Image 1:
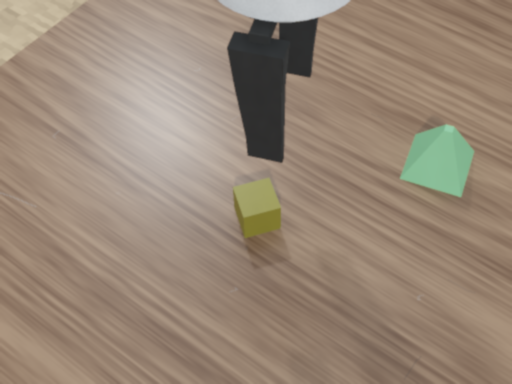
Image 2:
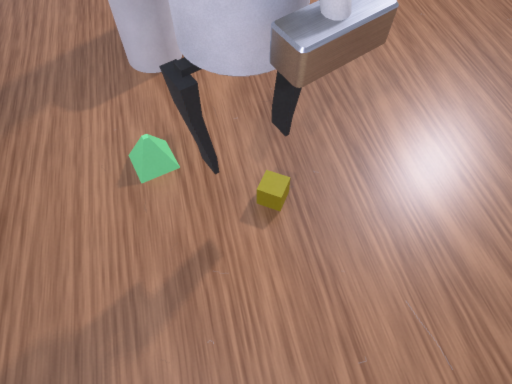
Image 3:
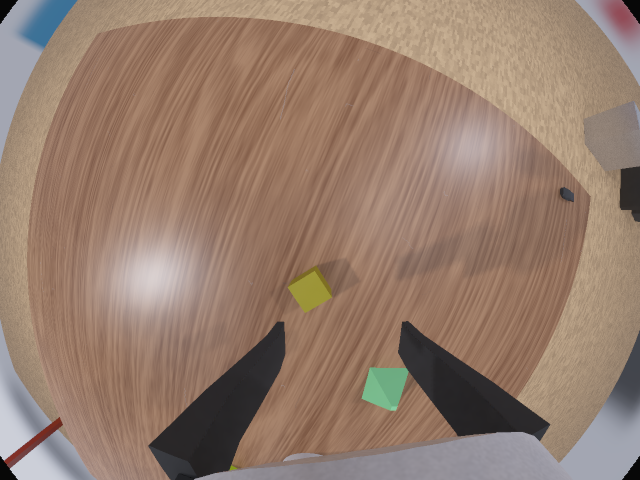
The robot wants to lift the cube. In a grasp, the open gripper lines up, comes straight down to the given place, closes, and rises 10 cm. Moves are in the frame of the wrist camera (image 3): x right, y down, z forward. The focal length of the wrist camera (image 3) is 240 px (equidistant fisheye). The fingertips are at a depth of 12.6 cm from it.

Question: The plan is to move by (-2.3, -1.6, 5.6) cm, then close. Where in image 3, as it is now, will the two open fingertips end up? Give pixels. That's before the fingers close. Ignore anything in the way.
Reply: (265, 290) and (349, 292)

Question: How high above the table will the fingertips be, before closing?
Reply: 3.1 cm

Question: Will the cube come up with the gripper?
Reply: No.

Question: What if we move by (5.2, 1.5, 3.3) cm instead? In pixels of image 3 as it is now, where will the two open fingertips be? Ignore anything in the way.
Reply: (364, 338) and (446, 332)

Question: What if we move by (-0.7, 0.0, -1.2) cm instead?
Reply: (267, 346) and (394, 347)

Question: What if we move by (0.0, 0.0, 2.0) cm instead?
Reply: (289, 326) and (390, 326)

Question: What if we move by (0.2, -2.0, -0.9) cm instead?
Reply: (284, 309) and (410, 309)

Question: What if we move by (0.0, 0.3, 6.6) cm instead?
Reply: (296, 310) and (375, 310)

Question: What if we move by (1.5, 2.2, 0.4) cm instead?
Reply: (311, 369) and (416, 364)

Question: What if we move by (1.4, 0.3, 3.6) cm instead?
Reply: (311, 322) and (402, 320)

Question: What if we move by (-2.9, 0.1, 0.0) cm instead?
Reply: (236, 336) and (350, 342)
